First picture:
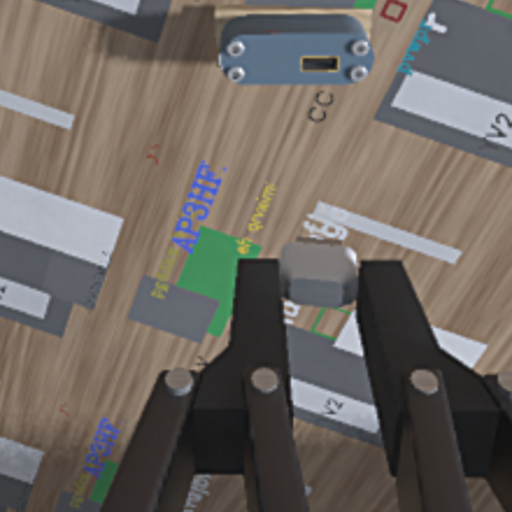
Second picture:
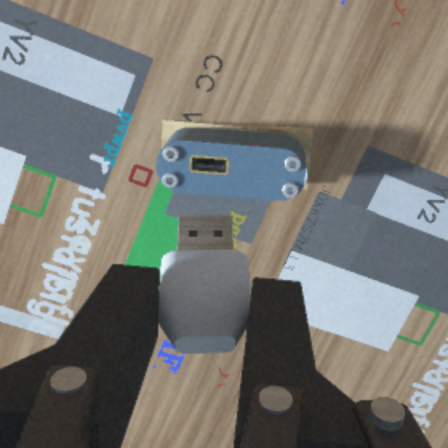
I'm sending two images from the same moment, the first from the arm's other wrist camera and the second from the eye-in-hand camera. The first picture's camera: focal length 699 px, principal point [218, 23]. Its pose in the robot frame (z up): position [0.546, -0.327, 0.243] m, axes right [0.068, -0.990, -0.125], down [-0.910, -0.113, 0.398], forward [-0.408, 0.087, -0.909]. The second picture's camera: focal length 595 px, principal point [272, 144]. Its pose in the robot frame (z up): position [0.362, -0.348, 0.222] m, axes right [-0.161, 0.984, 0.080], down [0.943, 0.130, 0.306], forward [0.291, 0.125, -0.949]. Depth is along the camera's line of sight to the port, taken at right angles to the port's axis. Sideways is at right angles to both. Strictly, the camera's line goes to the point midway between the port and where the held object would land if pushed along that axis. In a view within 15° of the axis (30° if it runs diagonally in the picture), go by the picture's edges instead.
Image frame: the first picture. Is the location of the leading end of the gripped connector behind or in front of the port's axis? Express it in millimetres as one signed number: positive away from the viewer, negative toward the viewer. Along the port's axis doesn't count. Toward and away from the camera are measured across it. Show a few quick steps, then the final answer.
The first picture: leading end at [319, 246], port at [319, 64]
The second picture: leading end at [205, 220], port at [209, 165]
Let g be the gap along the axis, d the offset away from the first picture's camera, and s the offset to the right in the first picture
s ≈ -11.4 mm
In the first picture it looks 46.0 mm out along the axis: 0.47 g + 0.88 d + 0.04 s = 46.0
In the second picture it looks 12.1 mm out along the axis: 0.36 g - 0.81 d + 0.47 s = 12.1
Solving: g = 76.0 mm, d = 12.2 mm
Final answer: 12.2

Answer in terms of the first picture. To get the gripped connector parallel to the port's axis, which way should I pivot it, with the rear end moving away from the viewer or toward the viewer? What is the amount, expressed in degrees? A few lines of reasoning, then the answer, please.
If it were straight, the gripped connector would be seen about 42° from end-on
It's seen about 18° from end-on
Its rear end leans 42 - 18 = 24° toward the viewer, so its leading end points away from the viewer
Final answer: Away, 24°

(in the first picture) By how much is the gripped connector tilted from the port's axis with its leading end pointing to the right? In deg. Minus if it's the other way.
3

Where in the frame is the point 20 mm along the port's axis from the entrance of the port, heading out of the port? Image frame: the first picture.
[326, 91]

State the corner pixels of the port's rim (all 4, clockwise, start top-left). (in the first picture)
[302, 57], [338, 57], [337, 70], [301, 70]

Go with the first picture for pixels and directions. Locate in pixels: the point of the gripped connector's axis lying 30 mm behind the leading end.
[316, 291]

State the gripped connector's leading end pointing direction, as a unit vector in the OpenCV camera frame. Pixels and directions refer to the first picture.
[0.16, -0.01, 0.99]

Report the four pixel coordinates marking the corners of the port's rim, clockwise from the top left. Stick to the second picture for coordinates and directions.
[191, 156], [226, 159], [226, 173], [191, 170]

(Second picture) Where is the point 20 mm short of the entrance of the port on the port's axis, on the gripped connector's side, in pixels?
[201, 185]

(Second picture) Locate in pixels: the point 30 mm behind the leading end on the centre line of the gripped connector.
[205, 339]

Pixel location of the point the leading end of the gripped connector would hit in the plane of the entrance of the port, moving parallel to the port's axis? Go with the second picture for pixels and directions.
[235, 128]

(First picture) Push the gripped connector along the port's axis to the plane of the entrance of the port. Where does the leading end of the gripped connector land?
[294, 99]

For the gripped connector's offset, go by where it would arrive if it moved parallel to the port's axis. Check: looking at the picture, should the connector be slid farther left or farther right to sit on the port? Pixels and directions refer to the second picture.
Farther left

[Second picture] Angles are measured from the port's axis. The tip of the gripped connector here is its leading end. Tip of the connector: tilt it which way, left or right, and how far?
14° to the right
